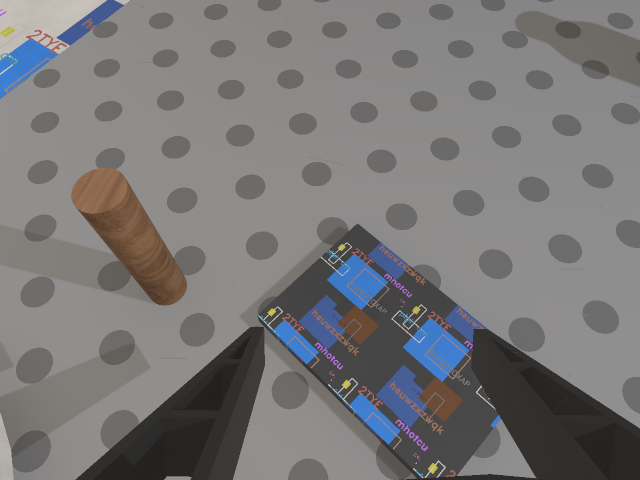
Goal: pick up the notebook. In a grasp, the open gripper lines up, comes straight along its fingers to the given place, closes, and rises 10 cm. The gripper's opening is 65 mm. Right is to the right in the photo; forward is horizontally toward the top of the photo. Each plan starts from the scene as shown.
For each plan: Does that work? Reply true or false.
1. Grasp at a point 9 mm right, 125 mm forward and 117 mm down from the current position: false
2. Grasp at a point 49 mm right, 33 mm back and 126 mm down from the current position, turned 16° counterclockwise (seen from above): false
